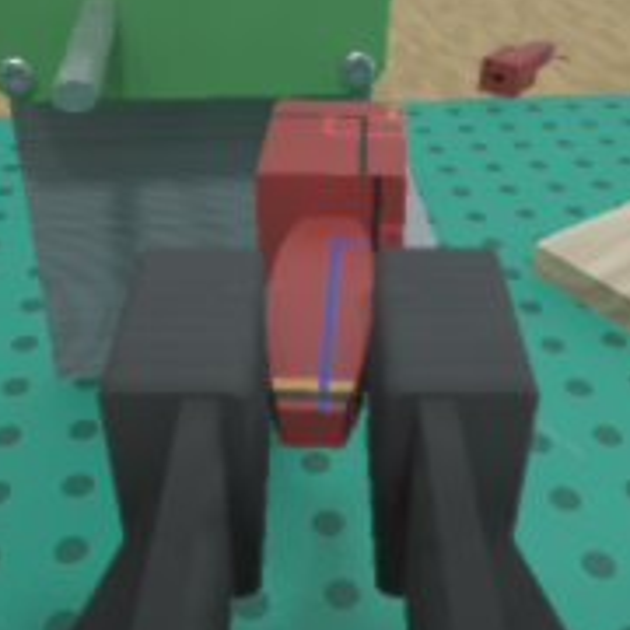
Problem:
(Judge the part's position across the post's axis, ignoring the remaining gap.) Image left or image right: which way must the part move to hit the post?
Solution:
Image left
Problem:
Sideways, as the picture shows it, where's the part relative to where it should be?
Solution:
Too far right
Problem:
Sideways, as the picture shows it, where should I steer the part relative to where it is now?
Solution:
Further left
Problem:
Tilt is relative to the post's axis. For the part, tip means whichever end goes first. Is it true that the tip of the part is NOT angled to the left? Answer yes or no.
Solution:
yes
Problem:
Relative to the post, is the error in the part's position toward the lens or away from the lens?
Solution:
Away from the lens
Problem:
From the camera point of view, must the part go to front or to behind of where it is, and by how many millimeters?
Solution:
To front, 6 mm
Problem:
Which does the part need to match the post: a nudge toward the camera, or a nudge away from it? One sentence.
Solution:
It needs a nudge toward the camera.
